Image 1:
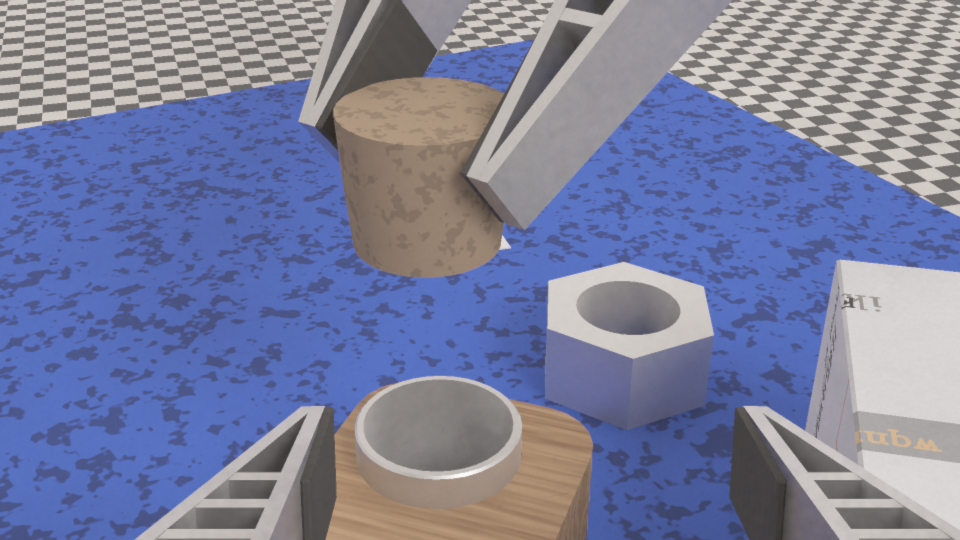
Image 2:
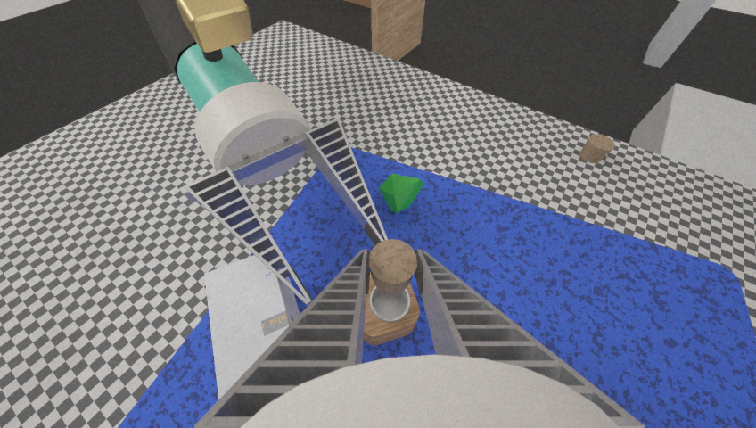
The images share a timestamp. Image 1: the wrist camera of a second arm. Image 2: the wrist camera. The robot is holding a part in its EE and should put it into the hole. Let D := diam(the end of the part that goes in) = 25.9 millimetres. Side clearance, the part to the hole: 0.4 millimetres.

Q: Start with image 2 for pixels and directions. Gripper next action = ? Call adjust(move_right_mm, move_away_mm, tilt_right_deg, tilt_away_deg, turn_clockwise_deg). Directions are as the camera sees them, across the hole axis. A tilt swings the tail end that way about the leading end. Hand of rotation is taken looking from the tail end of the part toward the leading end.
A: adjust(0.6, -2.4, 0, 0, 0)

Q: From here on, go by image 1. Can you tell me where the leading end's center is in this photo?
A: (427, 240)

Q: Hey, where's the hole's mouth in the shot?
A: (438, 422)

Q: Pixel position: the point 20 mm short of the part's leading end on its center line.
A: (425, 124)

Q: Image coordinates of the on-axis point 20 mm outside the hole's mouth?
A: (437, 328)

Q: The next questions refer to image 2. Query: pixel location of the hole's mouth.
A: (389, 299)

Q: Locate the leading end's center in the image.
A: (391, 276)

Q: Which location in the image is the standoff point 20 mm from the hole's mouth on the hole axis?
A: (390, 289)

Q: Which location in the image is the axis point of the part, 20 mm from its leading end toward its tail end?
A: (392, 262)

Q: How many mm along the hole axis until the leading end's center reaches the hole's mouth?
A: 38.0 mm

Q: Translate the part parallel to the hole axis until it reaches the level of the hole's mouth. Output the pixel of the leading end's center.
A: (389, 296)

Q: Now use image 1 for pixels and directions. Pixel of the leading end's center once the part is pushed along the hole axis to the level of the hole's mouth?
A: (431, 430)
